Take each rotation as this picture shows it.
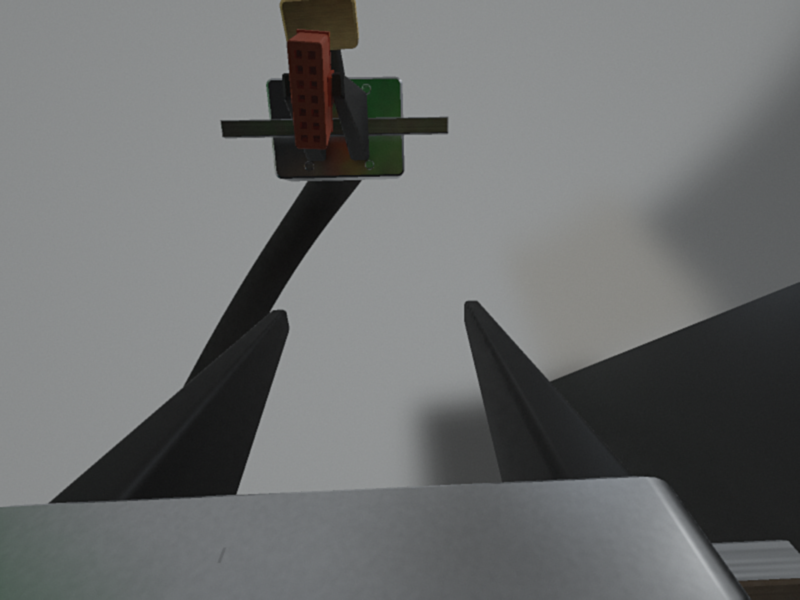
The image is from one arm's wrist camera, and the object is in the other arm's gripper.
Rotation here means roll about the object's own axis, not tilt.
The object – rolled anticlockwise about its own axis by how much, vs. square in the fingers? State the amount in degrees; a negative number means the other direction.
-3.7

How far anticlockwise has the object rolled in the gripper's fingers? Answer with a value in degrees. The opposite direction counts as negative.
-3.7
